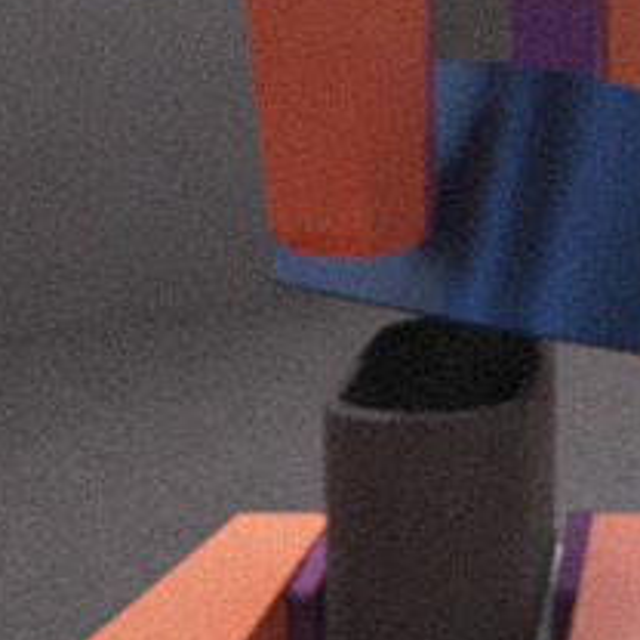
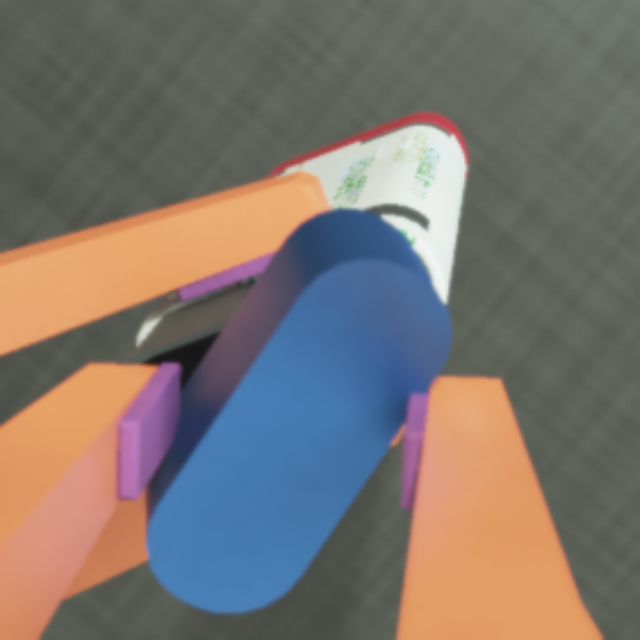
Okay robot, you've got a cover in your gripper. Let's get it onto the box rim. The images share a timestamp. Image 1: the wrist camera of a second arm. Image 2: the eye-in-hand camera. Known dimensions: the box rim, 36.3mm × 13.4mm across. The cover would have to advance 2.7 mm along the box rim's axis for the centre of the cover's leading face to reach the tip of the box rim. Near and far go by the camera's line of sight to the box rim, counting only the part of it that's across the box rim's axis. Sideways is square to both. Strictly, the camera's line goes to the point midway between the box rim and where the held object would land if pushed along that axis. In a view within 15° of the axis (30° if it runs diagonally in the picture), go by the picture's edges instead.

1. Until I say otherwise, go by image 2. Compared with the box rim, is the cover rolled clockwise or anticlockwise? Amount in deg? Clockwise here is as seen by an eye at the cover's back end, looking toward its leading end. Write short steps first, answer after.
Across its leading end, its midline runs from [183, 517] to [385, 219]
Matched to the box rim, that would run from [111, 444] to [451, 296]
So it's rolled about 35° anticlockwise
So: 35° anticlockwise
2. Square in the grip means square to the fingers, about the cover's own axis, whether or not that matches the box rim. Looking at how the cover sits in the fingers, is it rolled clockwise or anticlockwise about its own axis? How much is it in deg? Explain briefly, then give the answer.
Across its leading end, its midline runs from [183, 517] to [385, 219]
Square in the fingers, that would run from [281, 536] to [286, 194]
So it's rolled about 33° clockwise
So: 33° clockwise
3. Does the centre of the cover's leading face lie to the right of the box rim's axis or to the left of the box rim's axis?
Right
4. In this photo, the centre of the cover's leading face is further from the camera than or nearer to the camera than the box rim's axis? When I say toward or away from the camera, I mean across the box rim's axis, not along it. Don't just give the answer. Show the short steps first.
Image 2: leading end at [283, 369], box rim at [267, 370]
Image 1: leading end at [449, 317], box rim at [448, 361]
Let g be the gap along the axis, d the offset away from image 2's camera, and s the offset to the right in image 2
s ≈ 1.5 mm
In image 2 it looks -0.9 mm out along the axis: 0.33 g + 0.94 d - 0.01 s = -0.9
In image 1 it looks 3.1 mm out along the axis: 0.98 g - 0.16 d + 0.12 s = 3.1
Solving: g = 2.7 mm, d = -1.9 mm
So: Nearer
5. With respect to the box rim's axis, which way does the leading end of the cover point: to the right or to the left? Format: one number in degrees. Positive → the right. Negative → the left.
-15
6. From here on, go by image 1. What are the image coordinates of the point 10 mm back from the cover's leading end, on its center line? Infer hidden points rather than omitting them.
[475, 180]
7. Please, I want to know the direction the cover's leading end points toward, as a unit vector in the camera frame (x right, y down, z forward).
[-0.17, 0.98, -0.08]
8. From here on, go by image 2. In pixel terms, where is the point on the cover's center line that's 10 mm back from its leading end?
[293, 408]
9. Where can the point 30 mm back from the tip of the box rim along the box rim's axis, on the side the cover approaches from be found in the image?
[214, 474]
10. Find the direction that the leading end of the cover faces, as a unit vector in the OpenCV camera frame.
[-0.23, -0.22, 0.95]
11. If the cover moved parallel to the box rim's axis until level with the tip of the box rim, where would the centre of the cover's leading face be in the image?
[287, 361]
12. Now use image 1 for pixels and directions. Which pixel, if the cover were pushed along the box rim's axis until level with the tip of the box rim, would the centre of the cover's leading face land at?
[450, 354]
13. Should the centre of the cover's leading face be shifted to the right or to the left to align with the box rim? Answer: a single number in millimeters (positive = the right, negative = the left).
-0.1
